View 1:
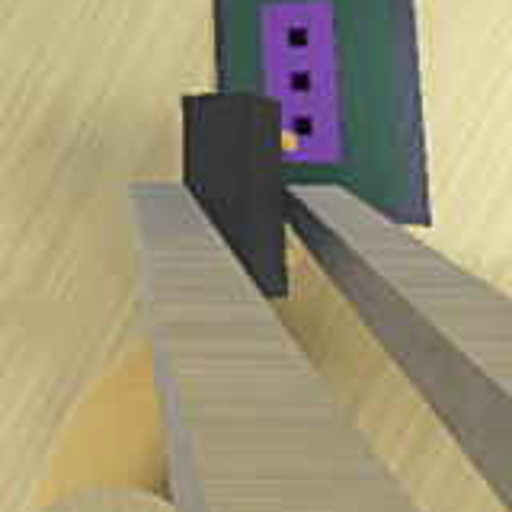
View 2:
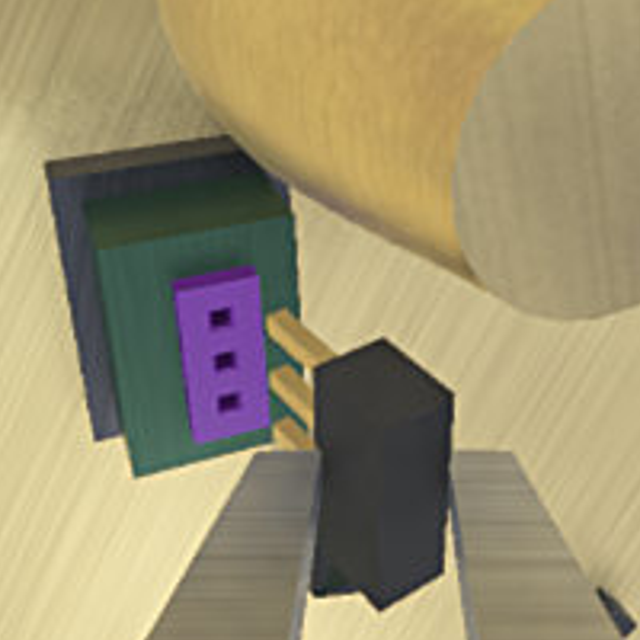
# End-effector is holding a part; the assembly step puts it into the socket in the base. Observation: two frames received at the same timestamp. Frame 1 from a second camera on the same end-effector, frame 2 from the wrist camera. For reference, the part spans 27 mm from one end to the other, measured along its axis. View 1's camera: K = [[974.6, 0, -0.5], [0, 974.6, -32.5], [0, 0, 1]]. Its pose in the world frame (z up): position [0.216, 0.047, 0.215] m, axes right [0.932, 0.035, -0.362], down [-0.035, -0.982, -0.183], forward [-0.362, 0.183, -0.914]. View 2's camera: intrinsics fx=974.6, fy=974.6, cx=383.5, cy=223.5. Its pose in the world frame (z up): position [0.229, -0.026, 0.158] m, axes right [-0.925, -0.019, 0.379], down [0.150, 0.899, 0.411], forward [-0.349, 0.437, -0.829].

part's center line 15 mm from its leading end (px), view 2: [350, 445]
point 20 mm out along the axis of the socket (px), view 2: [260, 437]
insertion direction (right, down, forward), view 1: [0.36, 0.18, 0.91]
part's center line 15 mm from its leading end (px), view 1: [250, 195]
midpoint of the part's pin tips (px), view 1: [289, 198]
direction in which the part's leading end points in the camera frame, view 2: [-0.60, -0.40, 0.70]
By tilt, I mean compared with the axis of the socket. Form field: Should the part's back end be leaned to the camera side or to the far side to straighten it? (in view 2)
The back end should be leaned 7° to the camera side.
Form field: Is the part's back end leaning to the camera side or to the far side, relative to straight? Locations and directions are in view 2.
The back end leans 7° to the far side.
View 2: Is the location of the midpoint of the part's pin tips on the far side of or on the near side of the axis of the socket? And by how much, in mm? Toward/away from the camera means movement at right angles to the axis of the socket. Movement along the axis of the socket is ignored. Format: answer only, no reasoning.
18.8 mm to the near side
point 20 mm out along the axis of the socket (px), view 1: [289, 71]
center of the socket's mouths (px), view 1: [299, 81]
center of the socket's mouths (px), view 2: [225, 362]
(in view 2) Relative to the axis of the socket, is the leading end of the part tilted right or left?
left
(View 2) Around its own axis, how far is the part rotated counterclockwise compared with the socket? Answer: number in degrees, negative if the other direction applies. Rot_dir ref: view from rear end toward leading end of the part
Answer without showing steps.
0
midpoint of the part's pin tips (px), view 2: [279, 376]
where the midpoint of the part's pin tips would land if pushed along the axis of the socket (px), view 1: [306, 191]
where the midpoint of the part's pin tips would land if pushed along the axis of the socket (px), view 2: [213, 253]
